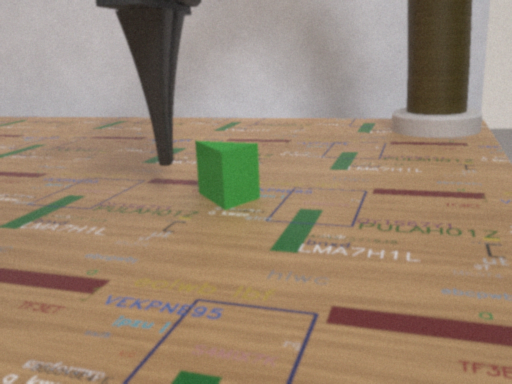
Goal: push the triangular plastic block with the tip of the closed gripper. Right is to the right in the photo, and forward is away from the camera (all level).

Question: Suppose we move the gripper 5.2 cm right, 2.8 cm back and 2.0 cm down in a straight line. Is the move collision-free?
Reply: No.
